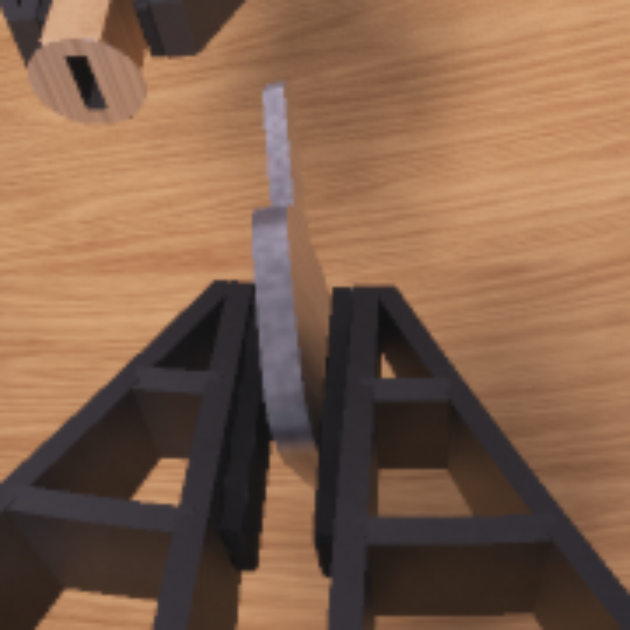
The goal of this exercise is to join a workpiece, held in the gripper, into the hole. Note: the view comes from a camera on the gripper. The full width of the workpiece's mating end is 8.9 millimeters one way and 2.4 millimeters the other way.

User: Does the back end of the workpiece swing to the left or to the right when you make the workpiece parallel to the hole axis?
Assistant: left
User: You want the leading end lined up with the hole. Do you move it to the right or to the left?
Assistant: left
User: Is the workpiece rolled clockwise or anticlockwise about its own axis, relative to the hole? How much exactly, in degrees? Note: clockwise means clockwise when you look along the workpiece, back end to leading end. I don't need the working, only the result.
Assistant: anticlockwise, 2.1 deg
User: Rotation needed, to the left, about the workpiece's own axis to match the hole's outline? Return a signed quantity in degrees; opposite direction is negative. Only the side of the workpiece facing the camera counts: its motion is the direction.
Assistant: -2.1
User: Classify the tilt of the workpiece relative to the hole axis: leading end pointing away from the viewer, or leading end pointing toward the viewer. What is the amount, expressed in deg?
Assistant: toward, 8.6 deg
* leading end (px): [279, 88]
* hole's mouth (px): [86, 83]
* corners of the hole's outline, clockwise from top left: [64, 56], [86, 54], [108, 108], [87, 110]
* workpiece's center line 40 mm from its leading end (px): [310, 416]
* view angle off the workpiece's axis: 55.7 deg
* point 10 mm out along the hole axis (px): [71, 145]
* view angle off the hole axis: 47.5 deg
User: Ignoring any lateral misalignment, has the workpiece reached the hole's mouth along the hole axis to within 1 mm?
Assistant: yes
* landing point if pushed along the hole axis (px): [279, 85]
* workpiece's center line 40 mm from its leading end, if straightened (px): [267, 392]
